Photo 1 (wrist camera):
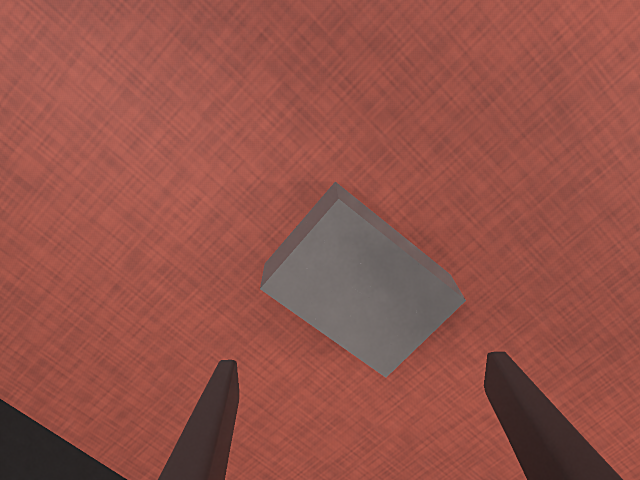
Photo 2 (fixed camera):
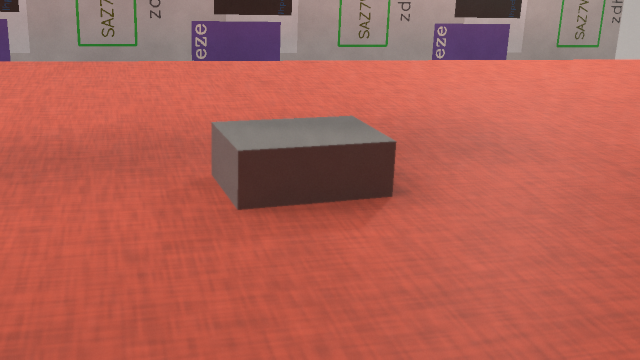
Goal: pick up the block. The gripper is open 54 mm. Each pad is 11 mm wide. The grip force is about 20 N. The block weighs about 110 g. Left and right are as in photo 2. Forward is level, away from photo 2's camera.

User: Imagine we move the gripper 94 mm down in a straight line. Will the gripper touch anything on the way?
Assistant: No
